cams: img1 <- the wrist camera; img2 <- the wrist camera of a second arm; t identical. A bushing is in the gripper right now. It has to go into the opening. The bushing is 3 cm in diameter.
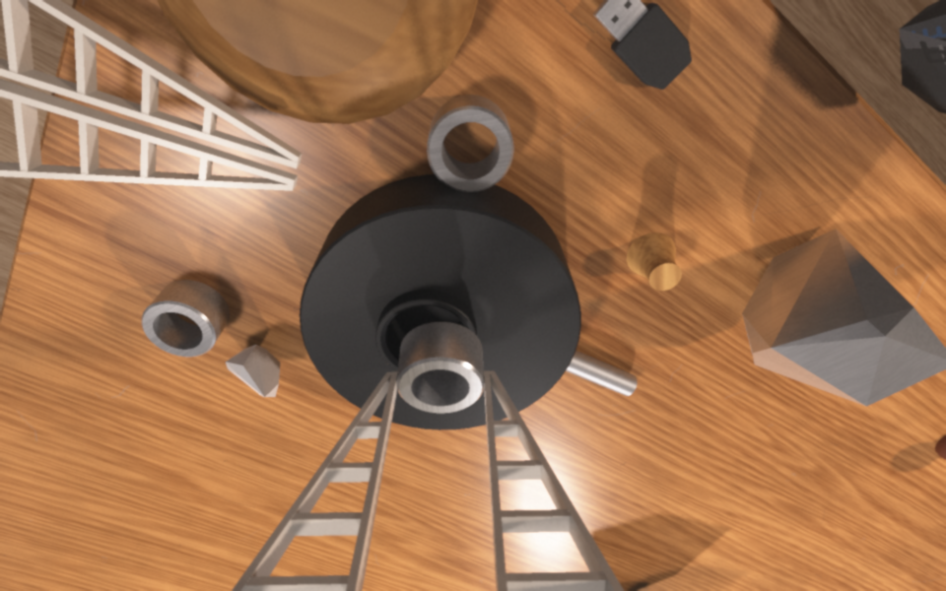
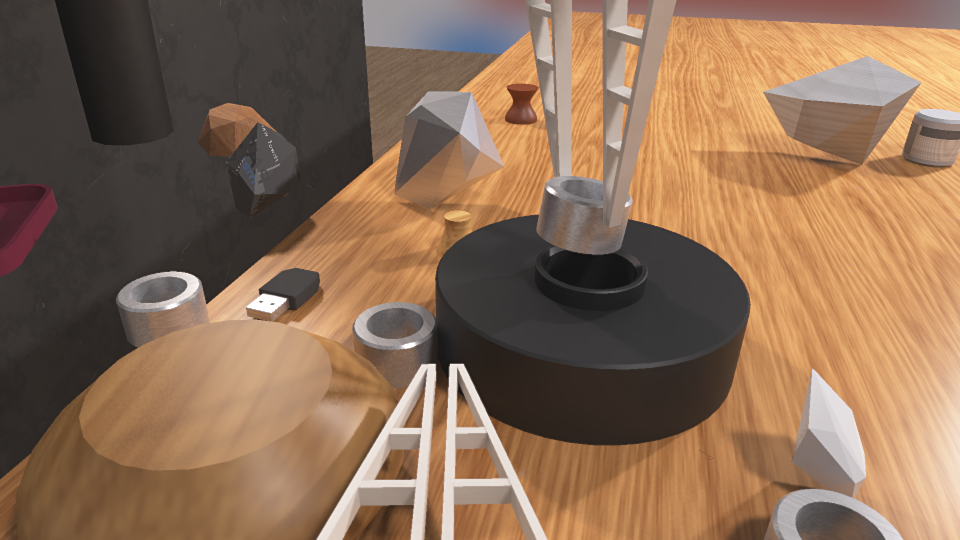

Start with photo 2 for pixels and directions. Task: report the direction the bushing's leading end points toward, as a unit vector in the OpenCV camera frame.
[-0.14, 0.89, 0.43]
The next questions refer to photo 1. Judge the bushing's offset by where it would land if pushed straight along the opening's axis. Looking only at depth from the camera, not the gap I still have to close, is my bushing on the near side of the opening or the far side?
It's on the near side.
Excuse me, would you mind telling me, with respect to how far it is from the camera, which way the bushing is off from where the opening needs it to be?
Too near the camera
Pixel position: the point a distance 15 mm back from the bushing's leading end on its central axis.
(440, 383)
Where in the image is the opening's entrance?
(426, 341)
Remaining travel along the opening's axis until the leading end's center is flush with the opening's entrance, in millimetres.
8.5 mm
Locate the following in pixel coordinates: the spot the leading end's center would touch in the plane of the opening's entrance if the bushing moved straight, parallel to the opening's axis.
(442, 336)
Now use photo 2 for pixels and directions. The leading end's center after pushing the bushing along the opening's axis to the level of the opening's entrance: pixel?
(576, 257)
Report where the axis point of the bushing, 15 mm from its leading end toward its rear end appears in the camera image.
(587, 195)
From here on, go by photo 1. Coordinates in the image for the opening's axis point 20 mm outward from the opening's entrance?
(423, 377)
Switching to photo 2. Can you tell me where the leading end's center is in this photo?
(578, 236)
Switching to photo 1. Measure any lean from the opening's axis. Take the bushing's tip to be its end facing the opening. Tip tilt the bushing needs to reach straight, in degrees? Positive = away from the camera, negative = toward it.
+7.7°
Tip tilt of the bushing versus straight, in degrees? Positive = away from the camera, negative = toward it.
-7.7°
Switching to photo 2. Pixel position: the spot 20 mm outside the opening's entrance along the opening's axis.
(596, 211)
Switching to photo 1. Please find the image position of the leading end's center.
(441, 351)
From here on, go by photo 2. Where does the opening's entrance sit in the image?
(591, 264)
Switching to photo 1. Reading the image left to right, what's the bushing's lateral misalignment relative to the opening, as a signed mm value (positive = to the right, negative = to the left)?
+5.9 mm
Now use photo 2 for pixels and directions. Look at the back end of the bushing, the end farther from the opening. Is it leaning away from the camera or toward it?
Away
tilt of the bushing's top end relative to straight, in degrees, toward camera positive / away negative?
-4.2°
